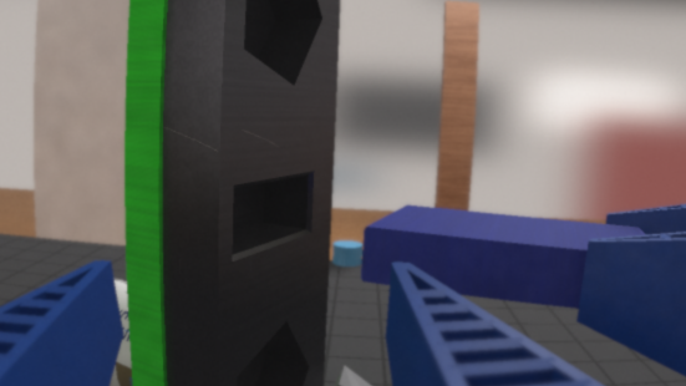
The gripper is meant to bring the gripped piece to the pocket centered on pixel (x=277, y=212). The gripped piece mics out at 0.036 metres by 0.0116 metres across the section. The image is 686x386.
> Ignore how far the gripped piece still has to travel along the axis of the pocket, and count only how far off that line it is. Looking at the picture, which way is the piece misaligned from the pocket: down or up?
Down

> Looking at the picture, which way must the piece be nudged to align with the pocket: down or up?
Up

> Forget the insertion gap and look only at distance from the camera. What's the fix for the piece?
Move it away from the camera.

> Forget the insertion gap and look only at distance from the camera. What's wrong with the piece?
Too close to the camera.

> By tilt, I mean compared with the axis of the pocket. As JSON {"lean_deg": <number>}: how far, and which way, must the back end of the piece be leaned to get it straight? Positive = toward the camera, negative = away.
{"lean_deg": 6}

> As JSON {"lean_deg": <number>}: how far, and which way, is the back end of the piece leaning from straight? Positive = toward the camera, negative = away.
{"lean_deg": -6}

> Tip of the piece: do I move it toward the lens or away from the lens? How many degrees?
Away from the lens, 6°
